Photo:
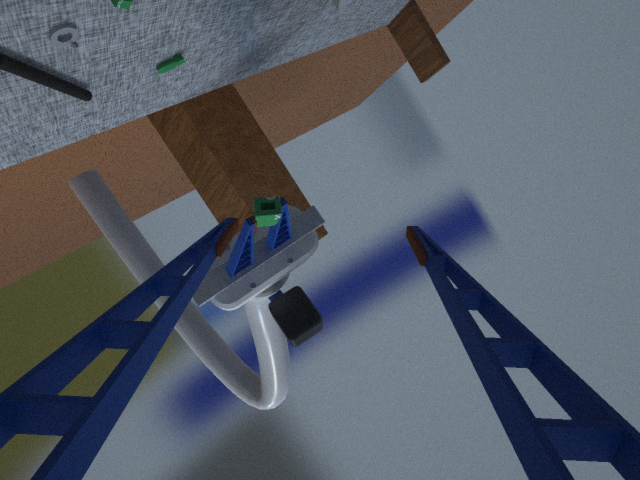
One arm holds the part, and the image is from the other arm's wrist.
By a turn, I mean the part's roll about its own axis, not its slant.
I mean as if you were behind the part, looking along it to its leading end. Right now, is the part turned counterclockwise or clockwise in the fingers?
counterclockwise
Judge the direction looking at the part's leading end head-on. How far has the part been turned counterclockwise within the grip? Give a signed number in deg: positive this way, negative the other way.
-28.1
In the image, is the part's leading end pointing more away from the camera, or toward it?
toward
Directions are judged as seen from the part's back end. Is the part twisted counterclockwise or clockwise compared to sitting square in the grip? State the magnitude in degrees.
28.1° counterclockwise
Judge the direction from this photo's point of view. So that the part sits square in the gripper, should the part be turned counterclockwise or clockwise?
counterclockwise
